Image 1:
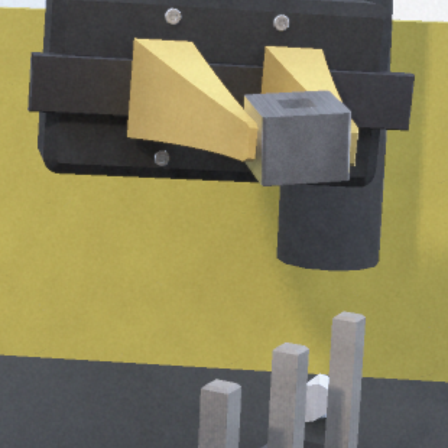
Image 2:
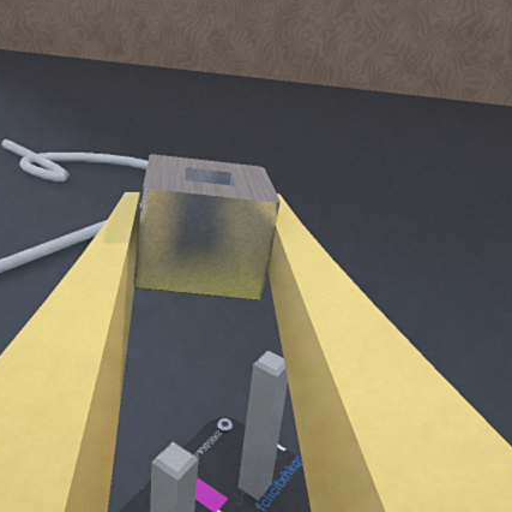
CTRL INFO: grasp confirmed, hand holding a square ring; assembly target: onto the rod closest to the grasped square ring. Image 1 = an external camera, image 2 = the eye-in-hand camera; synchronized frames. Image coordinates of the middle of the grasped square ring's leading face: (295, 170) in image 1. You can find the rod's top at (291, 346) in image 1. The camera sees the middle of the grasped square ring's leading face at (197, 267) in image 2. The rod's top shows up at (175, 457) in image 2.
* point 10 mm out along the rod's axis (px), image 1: (293, 308)
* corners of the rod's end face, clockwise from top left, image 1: (277, 346), (285, 342), (304, 345), (296, 350)
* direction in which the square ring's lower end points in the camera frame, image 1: [0.03, 0.94, 0.34]
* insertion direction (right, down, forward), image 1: [-0.03, 0.98, 0.20]
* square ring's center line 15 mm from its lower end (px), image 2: (207, 189)
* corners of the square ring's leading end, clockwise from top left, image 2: (141, 239), (250, 250), (264, 301), (132, 288)
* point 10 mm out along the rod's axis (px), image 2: (177, 422)
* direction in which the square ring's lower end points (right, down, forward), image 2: [-0.12, 0.94, 0.32]
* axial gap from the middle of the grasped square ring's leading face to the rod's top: 46.1 mm
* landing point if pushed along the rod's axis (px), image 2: (185, 448)
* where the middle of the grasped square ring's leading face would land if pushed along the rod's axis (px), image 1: (285, 348)
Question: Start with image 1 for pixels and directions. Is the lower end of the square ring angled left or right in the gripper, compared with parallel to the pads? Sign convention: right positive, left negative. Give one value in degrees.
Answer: 6
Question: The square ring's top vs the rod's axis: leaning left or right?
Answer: left
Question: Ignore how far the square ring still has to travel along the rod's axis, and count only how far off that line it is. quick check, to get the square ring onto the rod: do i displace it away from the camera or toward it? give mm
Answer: away from the camera, 2.9 mm
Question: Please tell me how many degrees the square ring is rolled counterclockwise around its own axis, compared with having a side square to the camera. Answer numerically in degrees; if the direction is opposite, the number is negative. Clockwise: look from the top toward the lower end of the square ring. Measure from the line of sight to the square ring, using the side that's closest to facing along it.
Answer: 14
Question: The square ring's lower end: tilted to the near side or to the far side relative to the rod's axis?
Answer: far side
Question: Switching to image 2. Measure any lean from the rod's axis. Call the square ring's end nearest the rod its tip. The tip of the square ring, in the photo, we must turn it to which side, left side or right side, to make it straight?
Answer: right
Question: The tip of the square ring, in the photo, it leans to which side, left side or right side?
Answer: left
